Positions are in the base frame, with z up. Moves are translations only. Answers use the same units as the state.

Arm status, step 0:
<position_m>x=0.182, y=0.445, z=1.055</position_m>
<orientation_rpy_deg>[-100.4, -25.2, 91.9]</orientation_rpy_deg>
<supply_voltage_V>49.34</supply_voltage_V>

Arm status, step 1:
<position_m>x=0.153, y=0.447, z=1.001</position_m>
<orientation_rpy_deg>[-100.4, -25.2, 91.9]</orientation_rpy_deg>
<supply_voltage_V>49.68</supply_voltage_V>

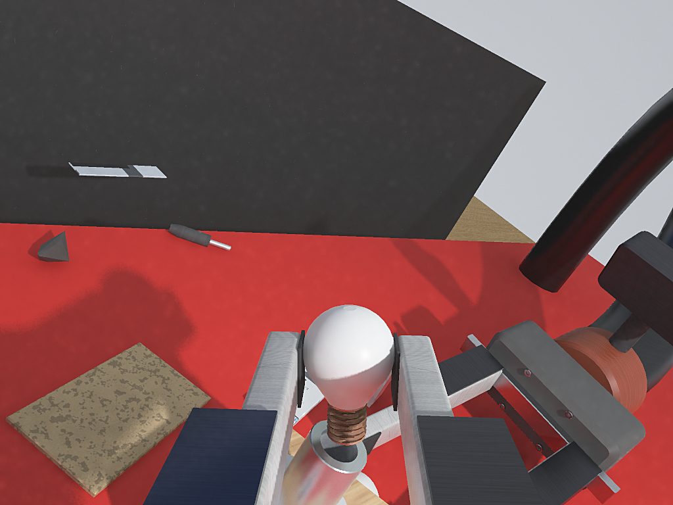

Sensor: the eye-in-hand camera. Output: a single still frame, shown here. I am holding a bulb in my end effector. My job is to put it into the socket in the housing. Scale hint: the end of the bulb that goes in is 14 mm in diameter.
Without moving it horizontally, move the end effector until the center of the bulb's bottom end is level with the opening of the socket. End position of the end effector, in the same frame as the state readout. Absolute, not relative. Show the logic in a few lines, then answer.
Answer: Now at x=0.153, y=0.447, z=1.001
Move by x=0.000, y=0.000, z=-0.006
x: 0.153 + 0.000 = 0.153
y: 0.447 + 0.000 = 0.447
z: 1.001 - 0.006 = 0.995
Answer: x=0.153, y=0.447, z=0.995
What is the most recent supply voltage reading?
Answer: 49.68 V
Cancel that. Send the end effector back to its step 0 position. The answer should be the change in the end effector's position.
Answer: x=0.029, y=-0.002, z=0.054
